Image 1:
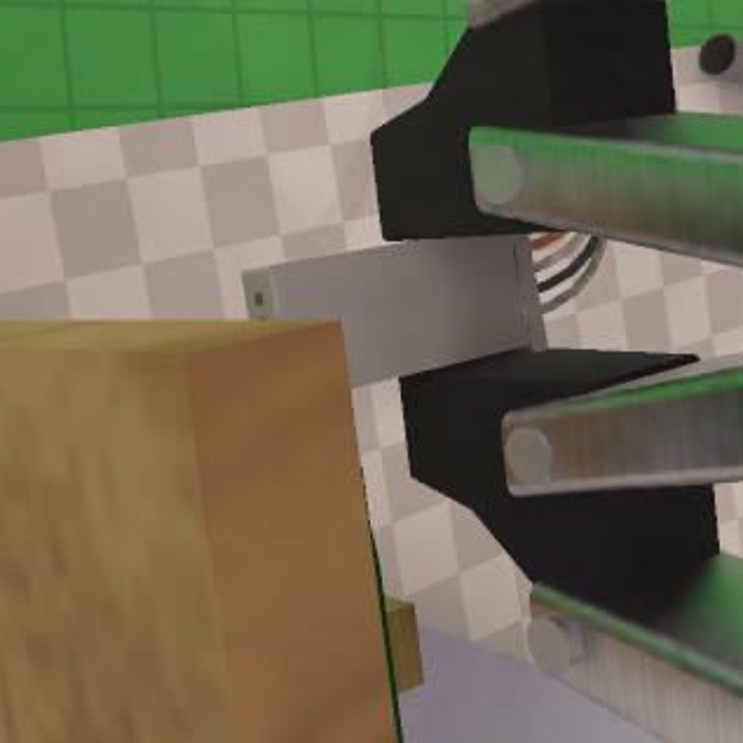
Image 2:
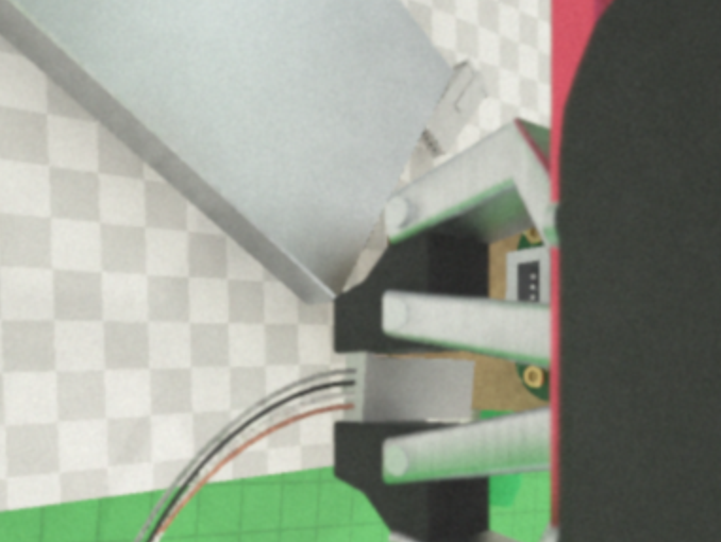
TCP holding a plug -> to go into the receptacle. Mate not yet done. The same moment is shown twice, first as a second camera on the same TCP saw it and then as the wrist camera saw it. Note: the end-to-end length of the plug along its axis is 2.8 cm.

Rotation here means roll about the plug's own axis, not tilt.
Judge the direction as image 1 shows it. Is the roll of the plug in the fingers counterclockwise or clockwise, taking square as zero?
Counterclockwise
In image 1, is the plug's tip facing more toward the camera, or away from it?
Toward
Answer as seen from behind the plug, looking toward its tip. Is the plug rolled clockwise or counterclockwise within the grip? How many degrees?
Clockwise, 5 degrees
